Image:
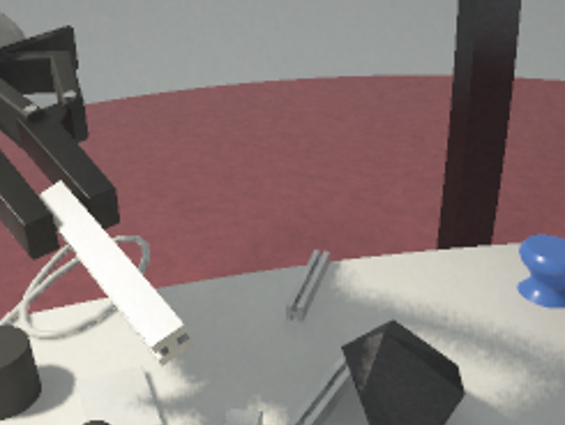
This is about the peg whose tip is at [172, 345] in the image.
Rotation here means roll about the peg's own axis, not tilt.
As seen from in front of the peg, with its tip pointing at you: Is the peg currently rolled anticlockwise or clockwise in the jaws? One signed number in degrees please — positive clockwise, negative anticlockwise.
-15

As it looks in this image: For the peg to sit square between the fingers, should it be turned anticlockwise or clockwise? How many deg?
clockwise, 15 deg

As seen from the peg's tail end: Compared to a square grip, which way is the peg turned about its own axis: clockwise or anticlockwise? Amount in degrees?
clockwise, 15 deg
